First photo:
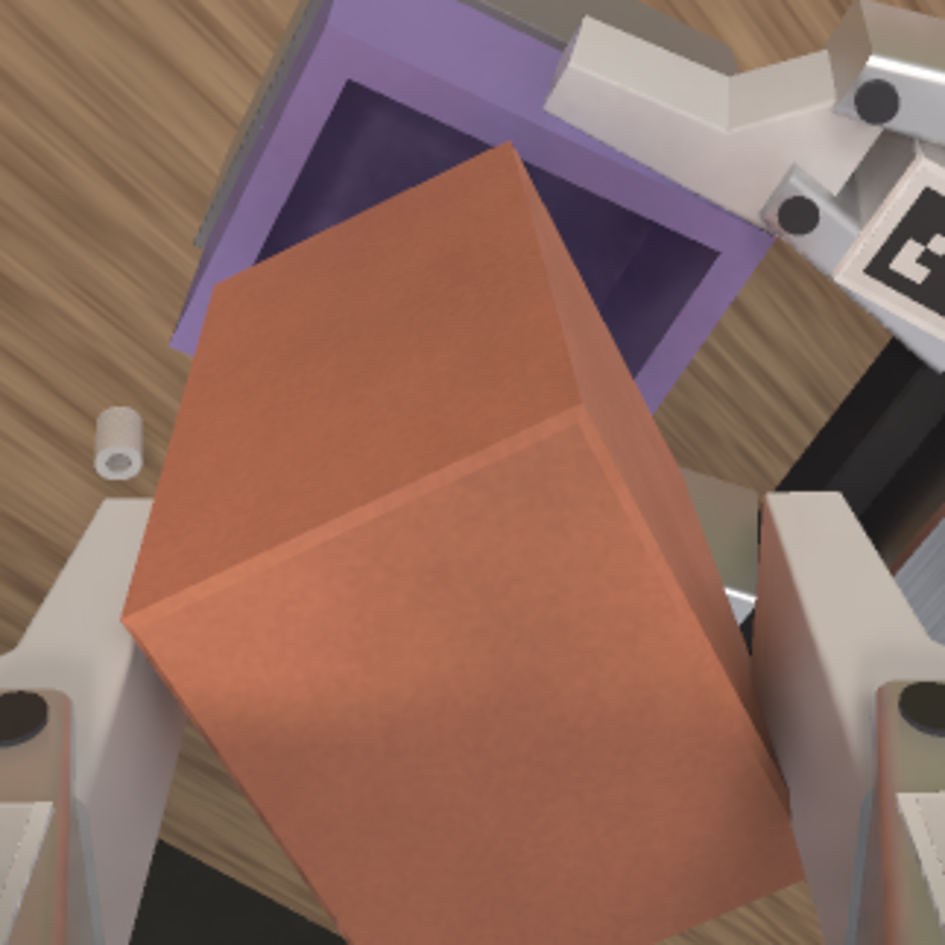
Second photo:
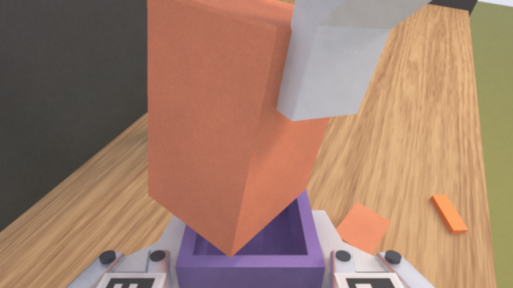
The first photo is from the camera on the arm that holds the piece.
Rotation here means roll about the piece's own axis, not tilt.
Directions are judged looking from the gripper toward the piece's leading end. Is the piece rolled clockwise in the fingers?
No

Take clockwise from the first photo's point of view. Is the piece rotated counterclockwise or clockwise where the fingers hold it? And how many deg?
26° counterclockwise

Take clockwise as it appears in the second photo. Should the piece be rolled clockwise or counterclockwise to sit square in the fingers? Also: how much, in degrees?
26° clockwise

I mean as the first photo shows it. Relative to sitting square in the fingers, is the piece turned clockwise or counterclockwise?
Counterclockwise
